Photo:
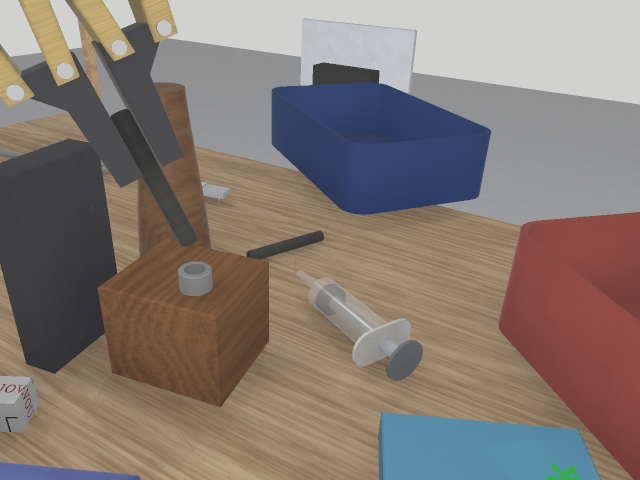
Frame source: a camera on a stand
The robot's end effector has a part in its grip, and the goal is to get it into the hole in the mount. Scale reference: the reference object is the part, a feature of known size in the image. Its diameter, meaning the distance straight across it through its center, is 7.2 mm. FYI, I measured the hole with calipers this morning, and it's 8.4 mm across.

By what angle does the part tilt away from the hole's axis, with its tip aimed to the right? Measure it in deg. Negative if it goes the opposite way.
21
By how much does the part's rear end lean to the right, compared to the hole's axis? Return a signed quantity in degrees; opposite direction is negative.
-21
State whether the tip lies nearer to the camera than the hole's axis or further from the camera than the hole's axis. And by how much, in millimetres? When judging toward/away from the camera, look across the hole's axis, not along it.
0.6 mm nearer
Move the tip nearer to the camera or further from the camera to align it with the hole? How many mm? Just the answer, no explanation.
0.6 mm further
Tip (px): (189, 241)
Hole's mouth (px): (194, 269)
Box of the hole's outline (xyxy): [183, 263, 205, 274]
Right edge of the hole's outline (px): (205, 268)
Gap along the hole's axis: 12.6 mm
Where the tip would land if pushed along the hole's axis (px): (191, 270)
